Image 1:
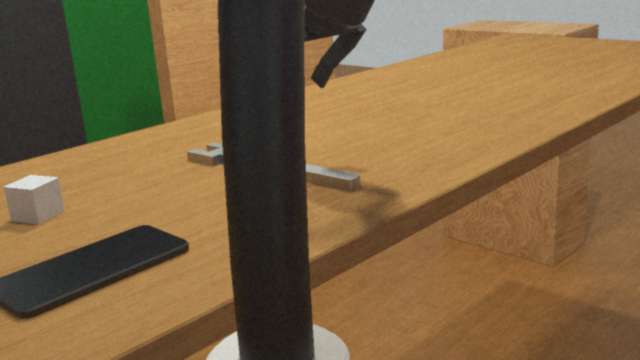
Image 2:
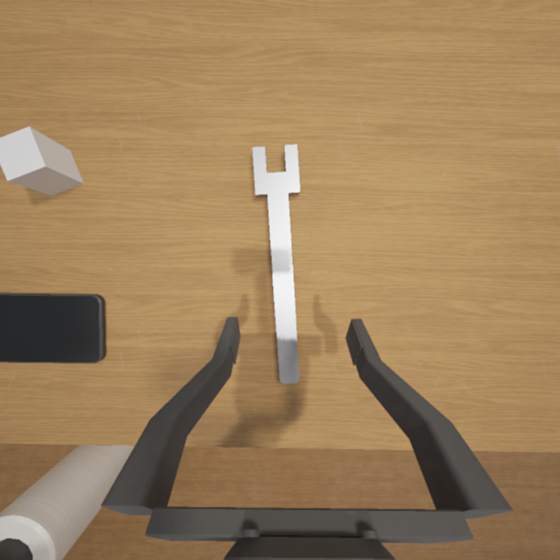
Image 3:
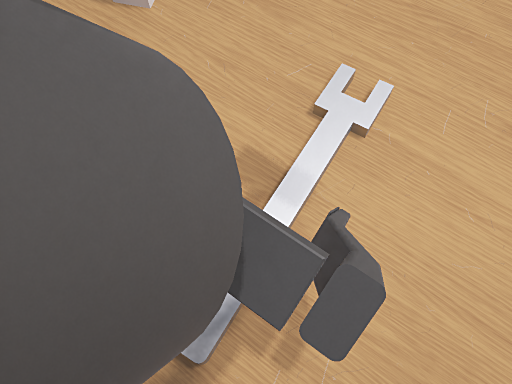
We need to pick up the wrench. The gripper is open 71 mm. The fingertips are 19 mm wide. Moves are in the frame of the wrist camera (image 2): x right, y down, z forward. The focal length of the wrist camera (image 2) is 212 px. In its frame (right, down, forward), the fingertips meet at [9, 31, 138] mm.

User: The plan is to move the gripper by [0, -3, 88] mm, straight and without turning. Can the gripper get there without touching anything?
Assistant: Yes.

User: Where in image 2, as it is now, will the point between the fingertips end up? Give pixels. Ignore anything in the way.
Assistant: [288, 306]
